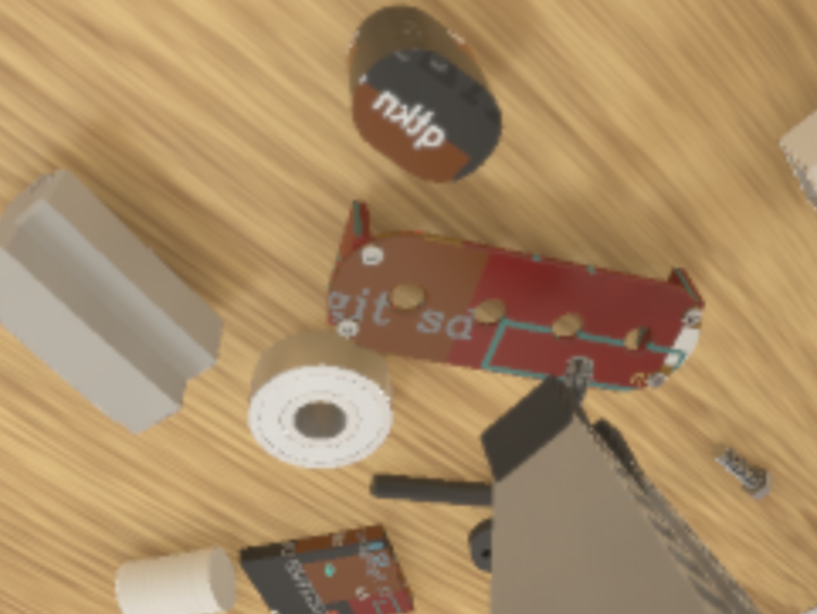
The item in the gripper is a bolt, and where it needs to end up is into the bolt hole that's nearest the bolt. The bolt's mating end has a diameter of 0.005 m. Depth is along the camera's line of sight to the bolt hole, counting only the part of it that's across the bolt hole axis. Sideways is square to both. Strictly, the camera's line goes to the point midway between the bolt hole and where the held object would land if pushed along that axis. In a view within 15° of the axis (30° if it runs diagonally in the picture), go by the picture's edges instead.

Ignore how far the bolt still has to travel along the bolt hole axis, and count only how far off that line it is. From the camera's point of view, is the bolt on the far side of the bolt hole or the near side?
The near side

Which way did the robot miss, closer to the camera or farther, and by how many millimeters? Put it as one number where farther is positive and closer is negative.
-1.5 mm

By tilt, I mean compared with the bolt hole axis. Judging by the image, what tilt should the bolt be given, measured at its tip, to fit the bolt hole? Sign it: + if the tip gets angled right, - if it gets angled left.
-28°

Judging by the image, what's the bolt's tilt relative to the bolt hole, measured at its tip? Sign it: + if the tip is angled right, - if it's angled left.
28°

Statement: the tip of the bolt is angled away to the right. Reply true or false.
true
